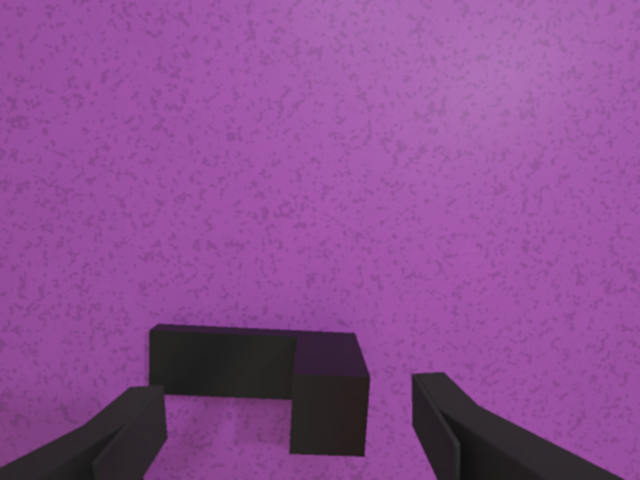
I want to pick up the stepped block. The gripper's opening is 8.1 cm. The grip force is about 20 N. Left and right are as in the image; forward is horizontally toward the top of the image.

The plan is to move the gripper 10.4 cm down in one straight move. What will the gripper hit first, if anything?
Nothing
